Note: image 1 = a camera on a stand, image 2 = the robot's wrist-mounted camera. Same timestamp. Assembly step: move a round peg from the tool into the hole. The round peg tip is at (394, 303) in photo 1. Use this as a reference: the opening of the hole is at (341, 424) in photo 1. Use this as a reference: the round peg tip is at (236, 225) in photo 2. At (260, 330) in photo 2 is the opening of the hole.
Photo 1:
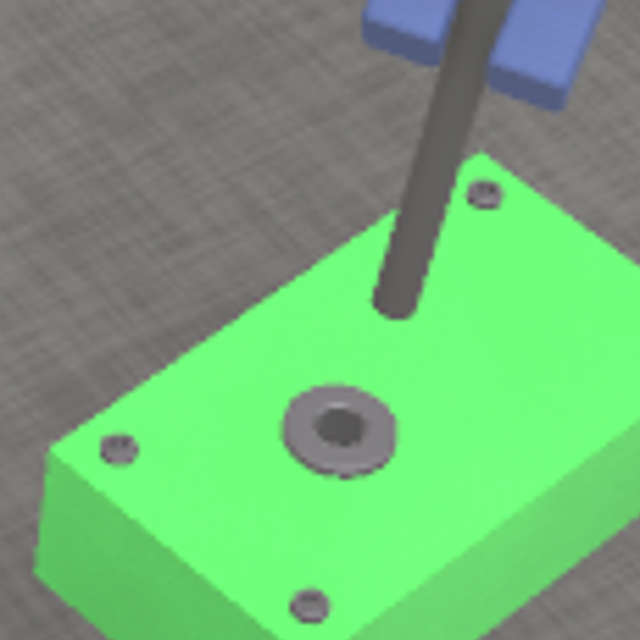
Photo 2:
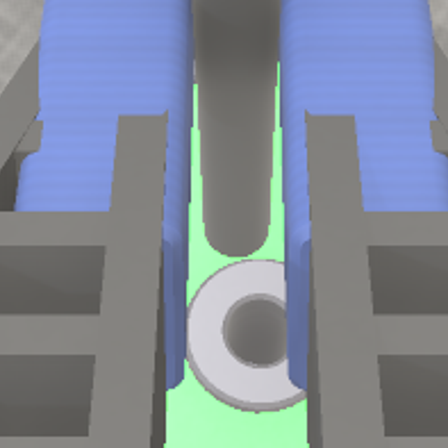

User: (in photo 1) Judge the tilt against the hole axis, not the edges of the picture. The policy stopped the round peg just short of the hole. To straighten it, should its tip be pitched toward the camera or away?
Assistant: Its tip should be pitched away from the camera.

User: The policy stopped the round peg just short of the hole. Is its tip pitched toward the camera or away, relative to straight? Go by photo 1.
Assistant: Its tip is pitched toward the camera.

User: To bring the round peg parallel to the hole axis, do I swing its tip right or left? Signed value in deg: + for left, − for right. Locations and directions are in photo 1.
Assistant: -3

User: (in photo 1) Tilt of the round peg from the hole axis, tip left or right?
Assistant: Left

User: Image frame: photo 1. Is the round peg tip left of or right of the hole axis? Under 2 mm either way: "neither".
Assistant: Right

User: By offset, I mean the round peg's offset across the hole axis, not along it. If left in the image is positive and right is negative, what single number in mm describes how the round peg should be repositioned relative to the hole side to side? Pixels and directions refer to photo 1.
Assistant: +2.9 mm

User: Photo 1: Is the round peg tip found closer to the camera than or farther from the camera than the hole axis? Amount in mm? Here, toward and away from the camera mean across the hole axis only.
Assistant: 1.8 mm closer

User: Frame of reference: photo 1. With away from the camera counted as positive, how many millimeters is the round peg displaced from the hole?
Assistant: -1.8 mm
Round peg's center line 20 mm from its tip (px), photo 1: (433, 172)
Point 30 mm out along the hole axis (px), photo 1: (378, 243)
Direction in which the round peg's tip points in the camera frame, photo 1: [-0.10, 0.64, 0.76]
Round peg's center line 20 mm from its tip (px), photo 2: (236, 139)
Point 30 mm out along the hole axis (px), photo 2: (285, 211)
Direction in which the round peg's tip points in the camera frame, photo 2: [0.00, 0.44, 0.90]
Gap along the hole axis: 23.1 mm
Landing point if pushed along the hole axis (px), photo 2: (223, 315)
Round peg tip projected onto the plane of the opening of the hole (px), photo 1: (364, 441)
